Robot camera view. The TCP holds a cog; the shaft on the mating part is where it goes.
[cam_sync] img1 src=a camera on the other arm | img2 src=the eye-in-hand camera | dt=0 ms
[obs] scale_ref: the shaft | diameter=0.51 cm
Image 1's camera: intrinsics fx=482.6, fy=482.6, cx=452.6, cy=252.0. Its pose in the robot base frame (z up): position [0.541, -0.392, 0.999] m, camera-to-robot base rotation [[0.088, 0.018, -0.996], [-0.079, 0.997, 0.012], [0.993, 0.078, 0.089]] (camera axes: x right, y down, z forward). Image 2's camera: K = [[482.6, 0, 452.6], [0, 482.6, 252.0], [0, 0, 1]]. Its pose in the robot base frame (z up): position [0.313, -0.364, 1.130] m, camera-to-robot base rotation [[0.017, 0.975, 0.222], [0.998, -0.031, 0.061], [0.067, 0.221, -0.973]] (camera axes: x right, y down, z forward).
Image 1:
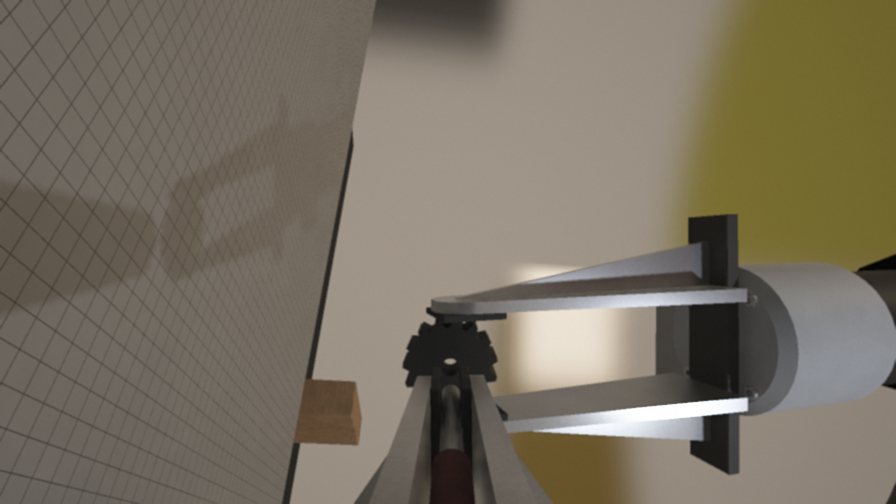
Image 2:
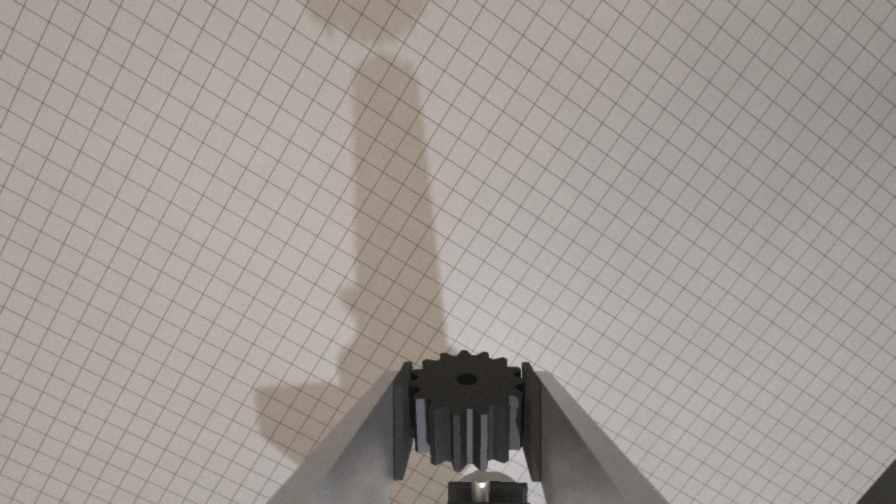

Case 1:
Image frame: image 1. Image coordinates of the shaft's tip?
(450, 393)

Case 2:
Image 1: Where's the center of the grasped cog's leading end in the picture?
(450, 367)

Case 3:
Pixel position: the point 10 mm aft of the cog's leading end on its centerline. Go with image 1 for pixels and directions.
(450, 359)

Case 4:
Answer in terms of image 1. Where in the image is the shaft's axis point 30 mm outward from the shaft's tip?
(450, 367)

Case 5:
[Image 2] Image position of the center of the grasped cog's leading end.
(467, 430)

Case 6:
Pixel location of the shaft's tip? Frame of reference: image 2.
(480, 476)

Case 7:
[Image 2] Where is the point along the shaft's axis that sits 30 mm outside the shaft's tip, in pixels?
(481, 381)

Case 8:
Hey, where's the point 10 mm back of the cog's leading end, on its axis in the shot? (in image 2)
(466, 398)

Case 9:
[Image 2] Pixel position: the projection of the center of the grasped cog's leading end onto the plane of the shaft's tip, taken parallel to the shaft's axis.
(467, 475)

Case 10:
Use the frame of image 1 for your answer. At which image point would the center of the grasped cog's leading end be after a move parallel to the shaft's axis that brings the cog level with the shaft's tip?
(450, 380)
